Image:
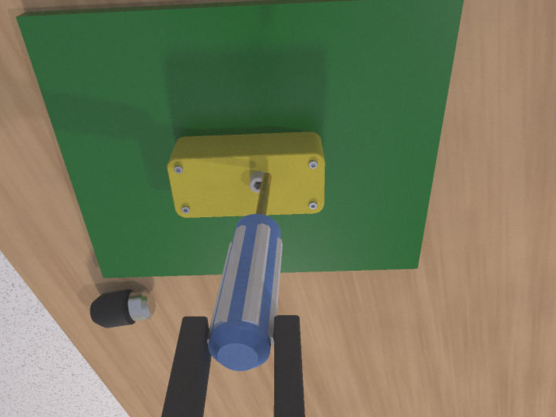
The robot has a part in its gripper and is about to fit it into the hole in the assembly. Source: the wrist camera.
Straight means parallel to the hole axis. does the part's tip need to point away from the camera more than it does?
no

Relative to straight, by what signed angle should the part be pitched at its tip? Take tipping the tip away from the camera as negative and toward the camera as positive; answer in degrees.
+2°

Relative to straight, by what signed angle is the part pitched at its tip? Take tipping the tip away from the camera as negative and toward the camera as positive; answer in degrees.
-2°

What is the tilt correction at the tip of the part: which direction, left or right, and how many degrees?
Left, 4°

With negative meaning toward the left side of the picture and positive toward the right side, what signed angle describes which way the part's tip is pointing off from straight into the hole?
+4°

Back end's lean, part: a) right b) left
b

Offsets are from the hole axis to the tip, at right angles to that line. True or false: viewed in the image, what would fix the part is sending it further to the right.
False

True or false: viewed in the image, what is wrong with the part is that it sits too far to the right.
True

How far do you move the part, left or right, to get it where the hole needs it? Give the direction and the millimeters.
3.7 mm left

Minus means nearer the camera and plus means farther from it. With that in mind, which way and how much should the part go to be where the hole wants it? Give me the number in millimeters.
+6.8 mm
